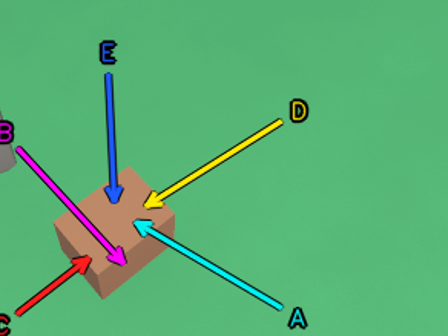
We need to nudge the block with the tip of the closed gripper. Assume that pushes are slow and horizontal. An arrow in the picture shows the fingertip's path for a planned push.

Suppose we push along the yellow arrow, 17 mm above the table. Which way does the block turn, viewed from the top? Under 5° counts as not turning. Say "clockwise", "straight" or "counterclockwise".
straight
